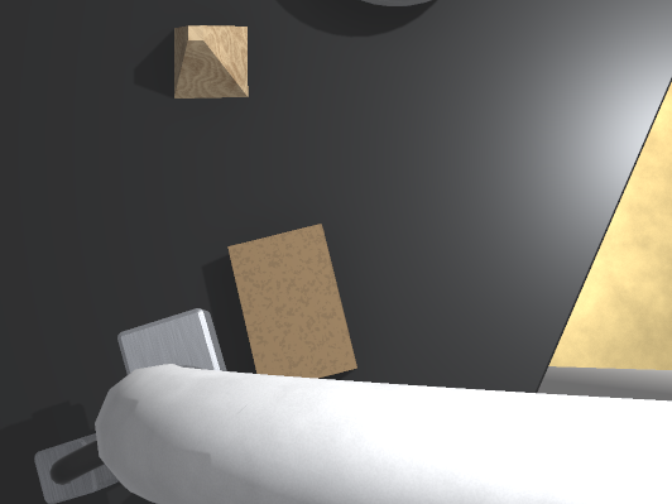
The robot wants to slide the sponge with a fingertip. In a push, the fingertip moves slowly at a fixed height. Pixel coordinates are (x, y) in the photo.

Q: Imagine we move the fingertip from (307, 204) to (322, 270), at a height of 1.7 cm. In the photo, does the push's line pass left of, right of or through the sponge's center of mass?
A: Right of it

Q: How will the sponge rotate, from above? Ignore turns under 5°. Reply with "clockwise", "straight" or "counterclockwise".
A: clockwise
